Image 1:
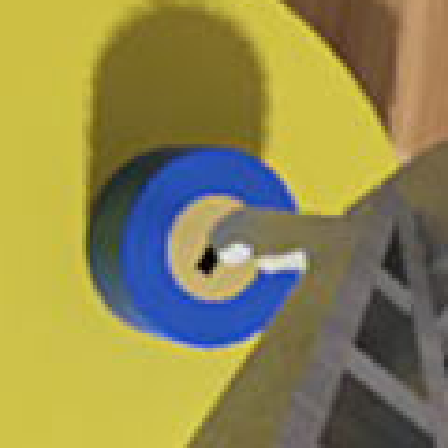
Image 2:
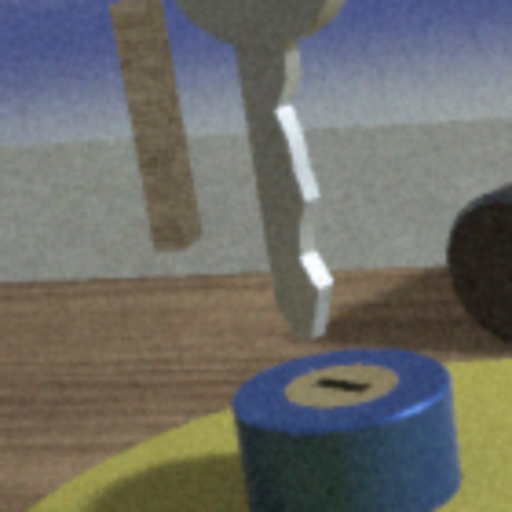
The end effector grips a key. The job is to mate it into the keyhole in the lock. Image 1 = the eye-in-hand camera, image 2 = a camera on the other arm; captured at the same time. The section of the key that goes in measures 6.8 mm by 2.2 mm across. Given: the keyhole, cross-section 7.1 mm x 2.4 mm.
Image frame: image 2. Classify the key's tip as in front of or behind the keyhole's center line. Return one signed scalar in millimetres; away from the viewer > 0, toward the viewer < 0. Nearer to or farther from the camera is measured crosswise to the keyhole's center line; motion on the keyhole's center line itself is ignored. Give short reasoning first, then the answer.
Image 2: leading end at (311, 335), keyhole at (341, 385)
Image 1: leading end at (217, 234), keyhole at (216, 247)
Let g be the gap along the axis, d the offset away from image 2's camera, and s the offset to the right in image 2
s ≈ -2.5 mm
In image 2 it looks 5.8 mm out along the axis: 0.94 g + 0.35 d = 5.8
In image 1 it looks 0.0 mm out along the axis: 0.42 g + 0.86 d + 0.27 s = 0.0
Solving: g = 7.2 mm, d = -2.7 mm
Answer: -2.7
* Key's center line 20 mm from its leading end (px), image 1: (295, 244)
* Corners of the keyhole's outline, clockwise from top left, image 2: (310, 385), (323, 378), (373, 385), (360, 393)
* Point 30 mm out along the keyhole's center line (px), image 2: (304, 117)
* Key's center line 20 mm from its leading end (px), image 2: (282, 152)
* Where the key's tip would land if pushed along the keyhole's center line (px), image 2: (320, 397)
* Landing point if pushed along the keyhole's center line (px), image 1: (192, 230)
